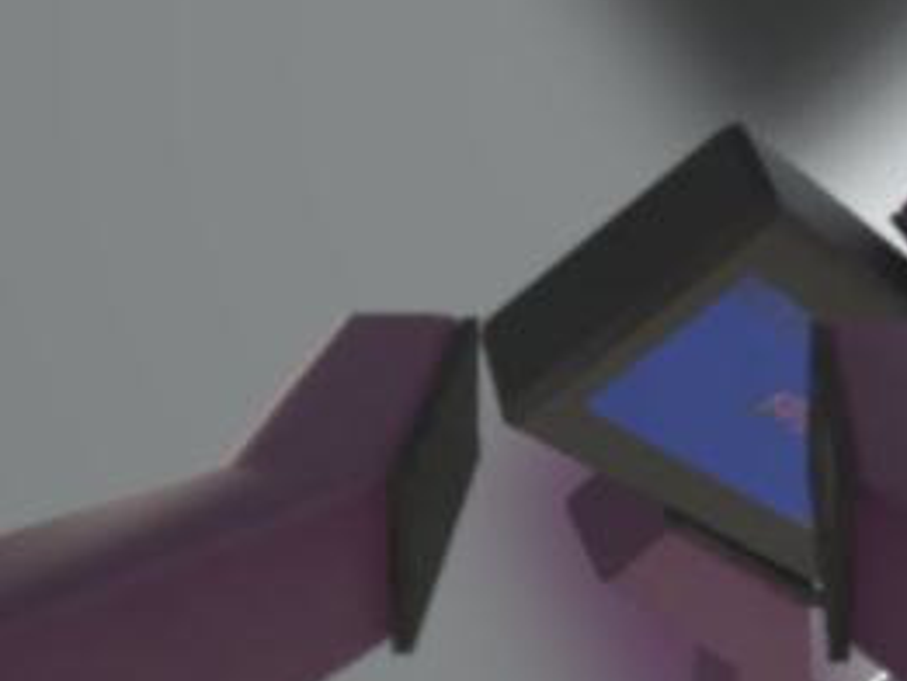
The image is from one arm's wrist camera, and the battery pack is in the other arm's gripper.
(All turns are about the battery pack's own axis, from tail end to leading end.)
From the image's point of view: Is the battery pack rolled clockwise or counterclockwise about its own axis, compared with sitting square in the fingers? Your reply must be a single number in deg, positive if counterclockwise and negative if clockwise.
-7.3
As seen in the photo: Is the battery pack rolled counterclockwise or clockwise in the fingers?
clockwise
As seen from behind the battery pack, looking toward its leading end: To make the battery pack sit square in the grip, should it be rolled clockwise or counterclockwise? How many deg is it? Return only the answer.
7.3° clockwise
